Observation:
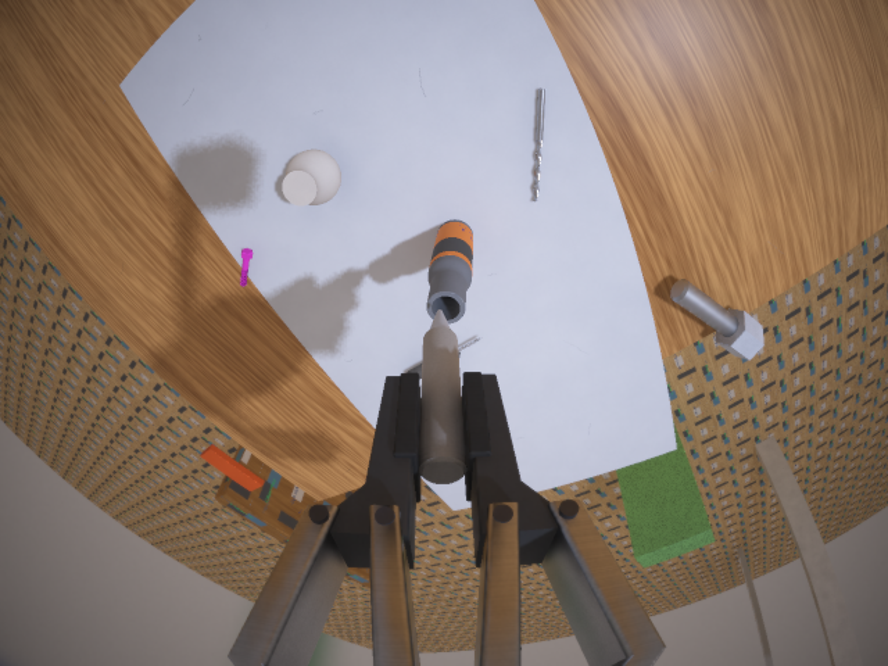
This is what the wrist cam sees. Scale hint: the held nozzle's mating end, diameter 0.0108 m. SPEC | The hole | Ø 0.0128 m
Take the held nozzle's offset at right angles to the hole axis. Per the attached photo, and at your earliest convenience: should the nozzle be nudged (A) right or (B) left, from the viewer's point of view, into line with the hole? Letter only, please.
A
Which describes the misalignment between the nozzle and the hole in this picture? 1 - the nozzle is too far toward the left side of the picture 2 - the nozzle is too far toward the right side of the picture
1
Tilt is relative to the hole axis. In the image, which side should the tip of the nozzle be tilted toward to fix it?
Right
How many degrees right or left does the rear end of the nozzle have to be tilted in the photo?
5° left.
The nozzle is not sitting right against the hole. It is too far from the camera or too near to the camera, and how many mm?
Too near to the camera, by 4.3 mm.
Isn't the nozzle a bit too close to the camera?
Yes
